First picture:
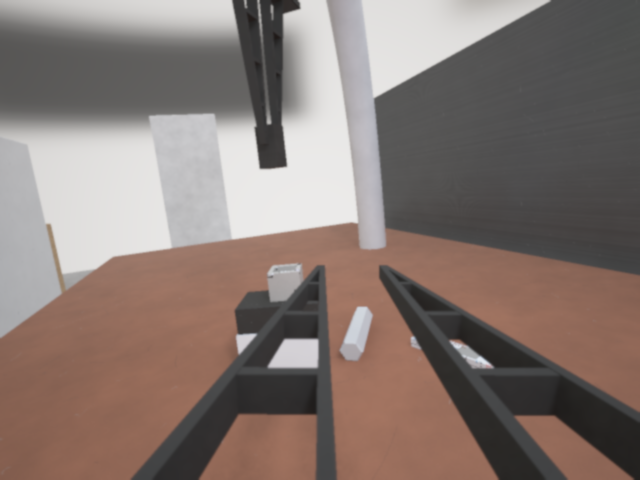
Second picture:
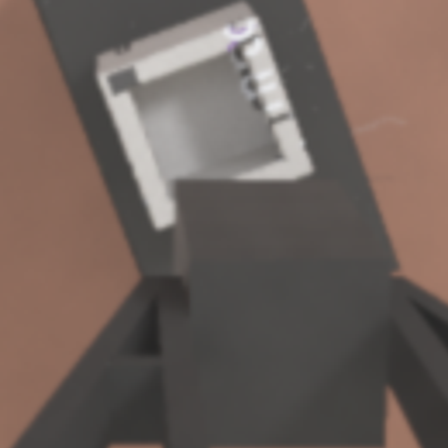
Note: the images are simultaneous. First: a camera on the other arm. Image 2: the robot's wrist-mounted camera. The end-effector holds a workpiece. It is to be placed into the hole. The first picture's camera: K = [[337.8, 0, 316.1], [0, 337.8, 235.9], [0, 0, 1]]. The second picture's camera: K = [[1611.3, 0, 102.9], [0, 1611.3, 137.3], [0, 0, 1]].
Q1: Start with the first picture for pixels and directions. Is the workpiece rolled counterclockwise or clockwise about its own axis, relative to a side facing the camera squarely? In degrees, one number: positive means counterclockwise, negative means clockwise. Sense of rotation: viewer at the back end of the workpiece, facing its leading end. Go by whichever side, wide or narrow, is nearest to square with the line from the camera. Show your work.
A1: Across its leading end, its midline runs from (264, 169) to (282, 167)
Square to the camera, that would run from (263, 169) to (284, 167)
So it's rolled about 30° clockwise
Answer: -30

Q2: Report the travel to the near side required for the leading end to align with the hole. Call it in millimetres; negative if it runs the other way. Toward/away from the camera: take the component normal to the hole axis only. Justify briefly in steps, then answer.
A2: Leading end at (273, 168), hole at (284, 268)
Gap along the axis ≈ 86.6 mm
Pushed straight in, it lands at (285, 268)
Its miss has a component of 0.0 px to the near side
Scale that way ≈ 0.27 px/mm
Offset = 0.0 / 0.27 = 0.0 mm
Answer: 0.0

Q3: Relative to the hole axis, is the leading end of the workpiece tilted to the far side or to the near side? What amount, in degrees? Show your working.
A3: If it were straight, the workpiece would be seen about 93° from end-on
It's seen about 93° from end-on
Its back end leans 93 - 93 = 0°
Answer: 0 deg

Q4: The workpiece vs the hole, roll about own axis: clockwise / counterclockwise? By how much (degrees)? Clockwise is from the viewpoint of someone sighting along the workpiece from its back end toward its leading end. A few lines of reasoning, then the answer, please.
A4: Across its leading end, its midline runs from (264, 169) to (282, 167)
Matched to the hole, that would run from (263, 169) to (284, 167)
So it's rolled about 21° clockwise
Answer: Clockwise, 21 deg

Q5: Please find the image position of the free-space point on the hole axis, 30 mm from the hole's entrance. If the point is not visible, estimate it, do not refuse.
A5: (281, 234)

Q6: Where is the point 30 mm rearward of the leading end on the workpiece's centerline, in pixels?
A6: (269, 131)

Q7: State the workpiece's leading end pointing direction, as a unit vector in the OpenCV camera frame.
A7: [0.10, 0.98, 0.16]

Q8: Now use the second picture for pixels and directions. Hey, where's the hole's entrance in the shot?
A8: (206, 124)

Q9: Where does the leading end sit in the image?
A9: (253, 257)

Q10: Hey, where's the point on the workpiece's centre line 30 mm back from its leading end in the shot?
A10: (284, 341)

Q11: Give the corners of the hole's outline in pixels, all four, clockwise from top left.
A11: (126, 89), (242, 45), (284, 159), (169, 202)

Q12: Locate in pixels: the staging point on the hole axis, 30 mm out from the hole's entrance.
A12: (218, 160)

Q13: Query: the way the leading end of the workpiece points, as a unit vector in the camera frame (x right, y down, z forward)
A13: [0.00, -0.18, 0.98]

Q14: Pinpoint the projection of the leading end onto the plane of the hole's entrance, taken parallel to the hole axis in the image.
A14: (204, 121)
